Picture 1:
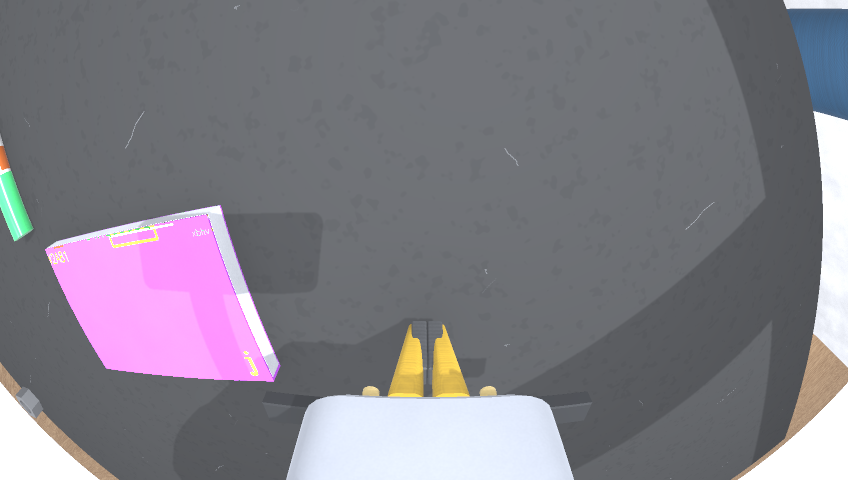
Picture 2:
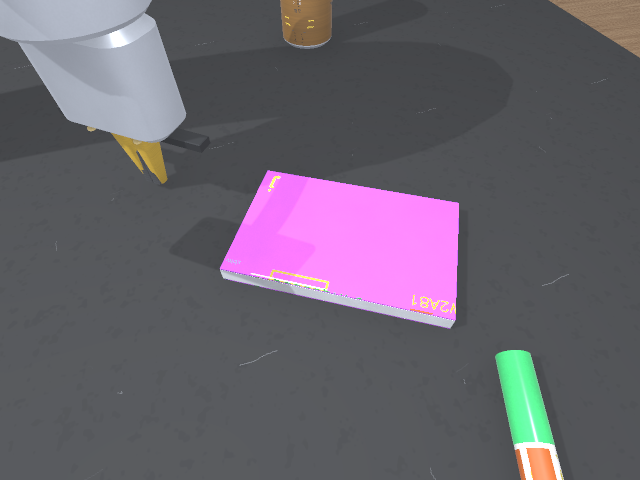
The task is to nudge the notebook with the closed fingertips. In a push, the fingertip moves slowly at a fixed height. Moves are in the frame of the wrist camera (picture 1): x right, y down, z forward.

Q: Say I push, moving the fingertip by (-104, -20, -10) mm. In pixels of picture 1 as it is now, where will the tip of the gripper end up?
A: (191, 277)

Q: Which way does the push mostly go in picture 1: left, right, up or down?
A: left

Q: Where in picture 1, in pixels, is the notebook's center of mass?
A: (144, 306)

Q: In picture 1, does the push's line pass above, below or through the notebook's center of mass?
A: Above it

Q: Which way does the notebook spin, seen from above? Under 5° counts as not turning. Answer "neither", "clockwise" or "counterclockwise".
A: counterclockwise
